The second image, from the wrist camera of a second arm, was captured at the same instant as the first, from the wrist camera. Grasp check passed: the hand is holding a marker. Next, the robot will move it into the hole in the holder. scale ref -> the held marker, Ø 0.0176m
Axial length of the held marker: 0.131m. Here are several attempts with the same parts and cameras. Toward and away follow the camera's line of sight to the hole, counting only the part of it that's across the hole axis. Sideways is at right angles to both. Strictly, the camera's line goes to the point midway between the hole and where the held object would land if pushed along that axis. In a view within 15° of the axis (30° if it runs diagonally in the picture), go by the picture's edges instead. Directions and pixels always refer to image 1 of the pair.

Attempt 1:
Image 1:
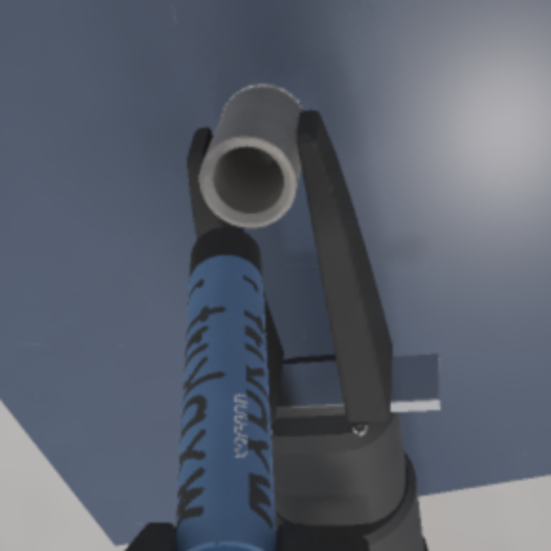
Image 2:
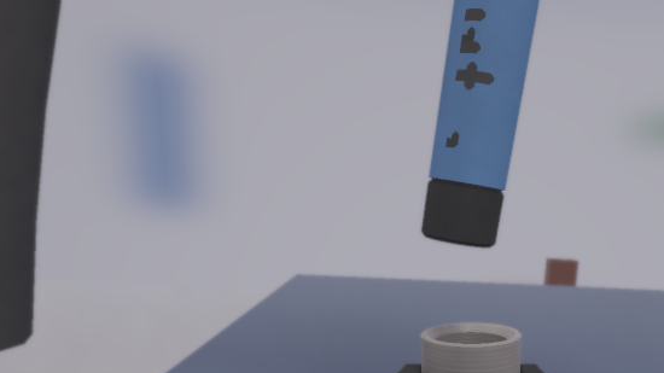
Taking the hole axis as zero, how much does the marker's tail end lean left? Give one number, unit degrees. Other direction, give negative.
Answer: -9

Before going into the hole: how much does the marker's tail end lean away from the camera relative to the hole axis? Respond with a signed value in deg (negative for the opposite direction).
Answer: -3

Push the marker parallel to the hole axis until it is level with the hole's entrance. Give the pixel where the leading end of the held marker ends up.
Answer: (240, 207)

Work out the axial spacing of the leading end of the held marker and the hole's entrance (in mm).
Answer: 23.2

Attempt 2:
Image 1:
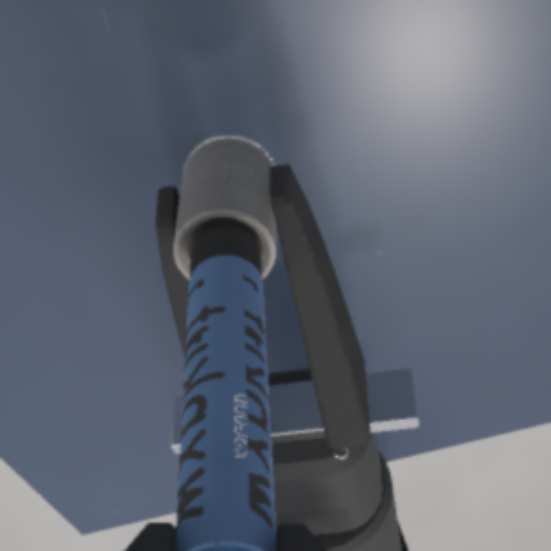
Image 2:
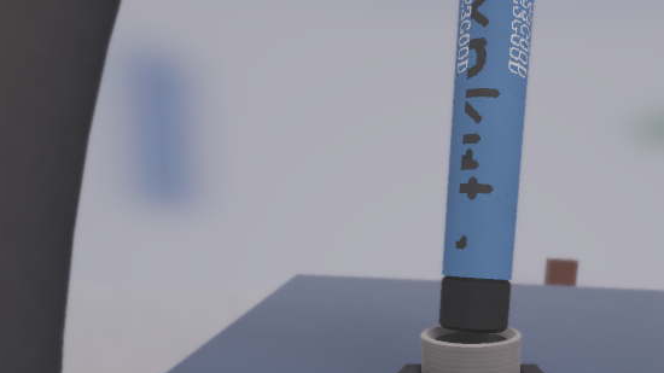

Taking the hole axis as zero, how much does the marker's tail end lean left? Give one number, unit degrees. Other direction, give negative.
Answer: -2

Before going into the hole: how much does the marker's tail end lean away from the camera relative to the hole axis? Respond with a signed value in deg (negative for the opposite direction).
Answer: -6

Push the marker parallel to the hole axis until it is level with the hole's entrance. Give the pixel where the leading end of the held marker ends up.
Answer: (226, 253)

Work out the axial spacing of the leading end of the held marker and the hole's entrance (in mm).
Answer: 1.1

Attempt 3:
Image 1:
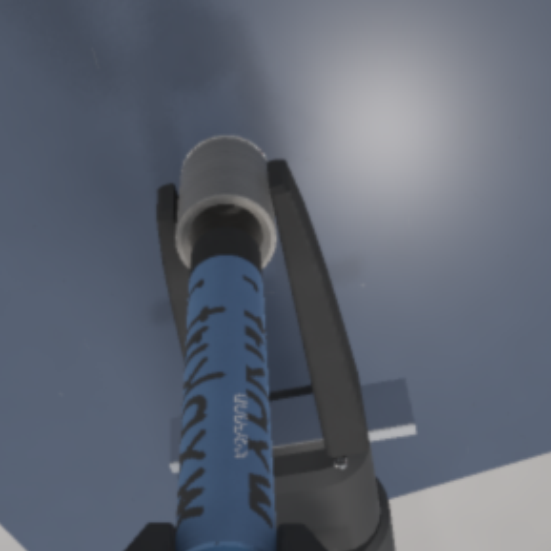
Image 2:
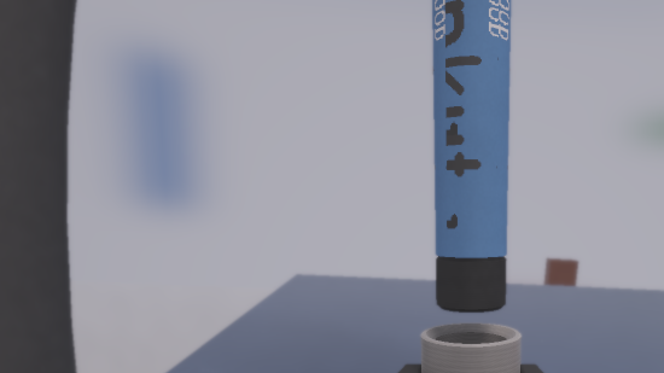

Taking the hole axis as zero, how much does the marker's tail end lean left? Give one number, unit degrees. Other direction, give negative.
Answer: 0

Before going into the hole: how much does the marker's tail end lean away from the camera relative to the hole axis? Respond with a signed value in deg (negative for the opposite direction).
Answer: 0

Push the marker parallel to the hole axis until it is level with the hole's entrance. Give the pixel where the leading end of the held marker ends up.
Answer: (225, 241)

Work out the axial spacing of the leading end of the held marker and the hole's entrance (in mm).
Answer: 6.7

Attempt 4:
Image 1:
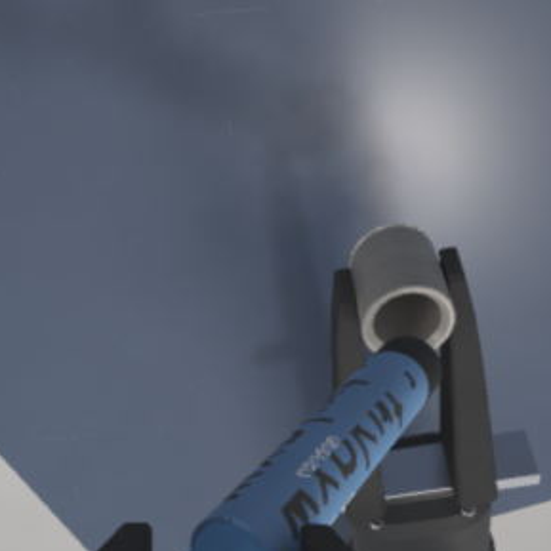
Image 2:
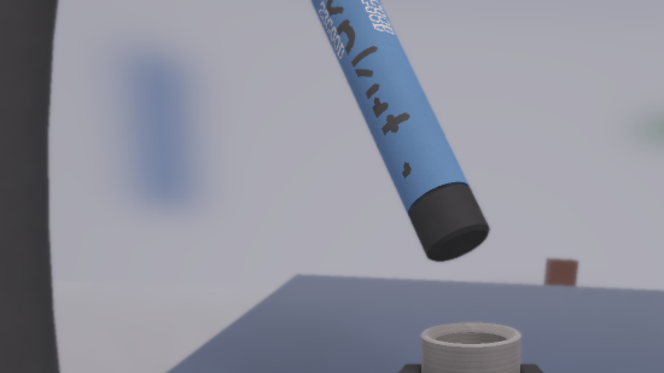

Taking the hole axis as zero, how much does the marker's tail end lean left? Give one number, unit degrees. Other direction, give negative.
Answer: 21

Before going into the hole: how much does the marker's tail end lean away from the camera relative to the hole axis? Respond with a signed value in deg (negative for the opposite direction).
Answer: -26

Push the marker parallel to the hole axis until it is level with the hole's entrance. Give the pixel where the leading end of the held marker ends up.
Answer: (396, 316)

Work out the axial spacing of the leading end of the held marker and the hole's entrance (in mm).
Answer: 21.5

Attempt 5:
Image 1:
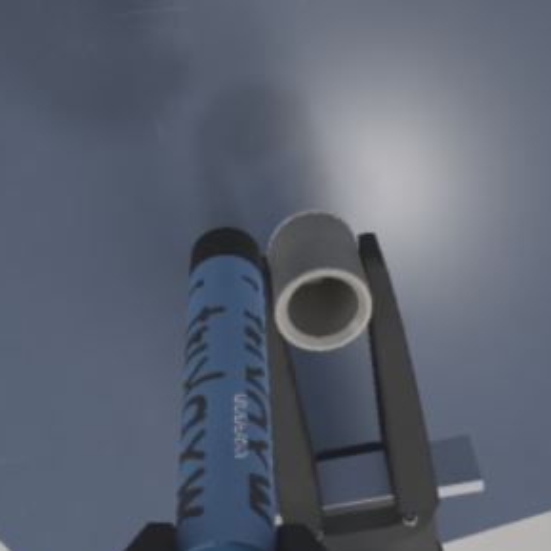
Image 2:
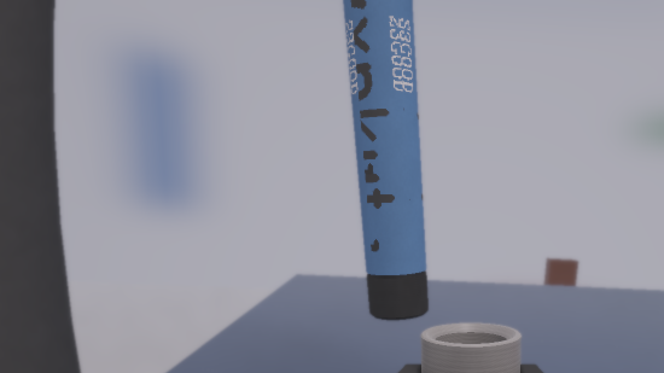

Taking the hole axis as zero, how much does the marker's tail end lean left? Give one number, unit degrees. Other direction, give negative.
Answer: 2

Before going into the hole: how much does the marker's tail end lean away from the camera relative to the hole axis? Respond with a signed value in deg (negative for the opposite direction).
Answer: 3

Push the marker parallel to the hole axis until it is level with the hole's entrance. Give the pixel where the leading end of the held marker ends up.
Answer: (225, 255)

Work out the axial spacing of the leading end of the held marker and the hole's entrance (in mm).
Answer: 0.6
